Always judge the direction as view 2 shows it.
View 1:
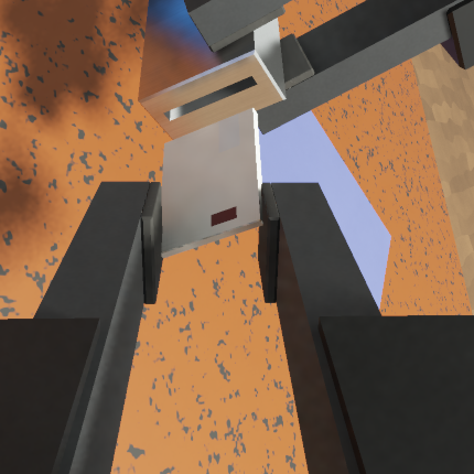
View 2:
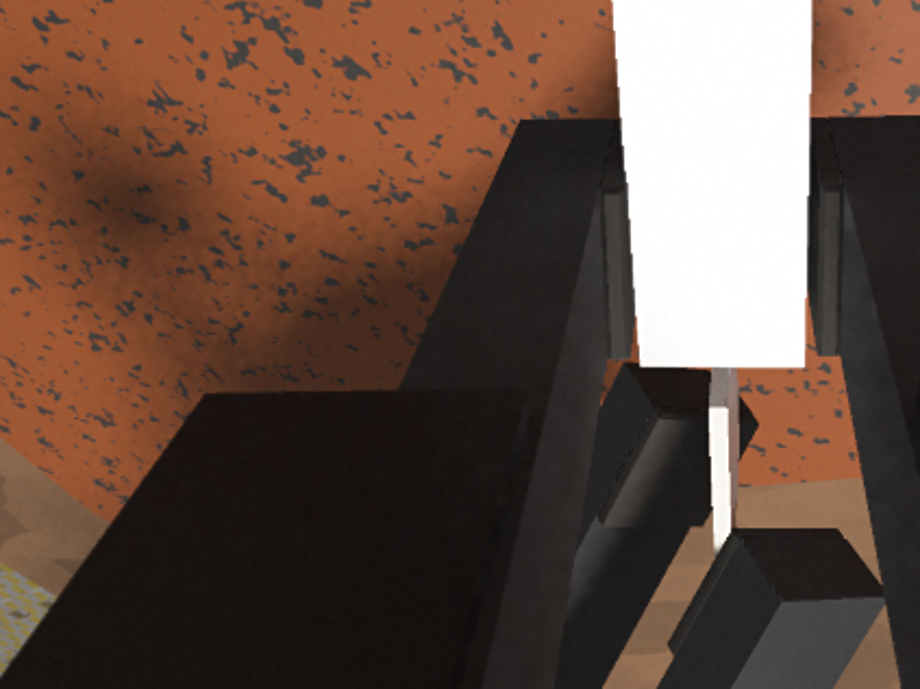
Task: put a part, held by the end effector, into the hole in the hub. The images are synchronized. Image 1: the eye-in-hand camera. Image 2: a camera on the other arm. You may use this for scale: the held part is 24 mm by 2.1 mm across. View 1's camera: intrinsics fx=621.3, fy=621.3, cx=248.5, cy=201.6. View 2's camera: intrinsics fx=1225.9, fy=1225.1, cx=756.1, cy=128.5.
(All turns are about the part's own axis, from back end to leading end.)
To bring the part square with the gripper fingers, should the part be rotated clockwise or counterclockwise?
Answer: counterclockwise
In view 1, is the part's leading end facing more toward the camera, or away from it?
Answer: away
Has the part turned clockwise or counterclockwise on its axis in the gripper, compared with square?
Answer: clockwise
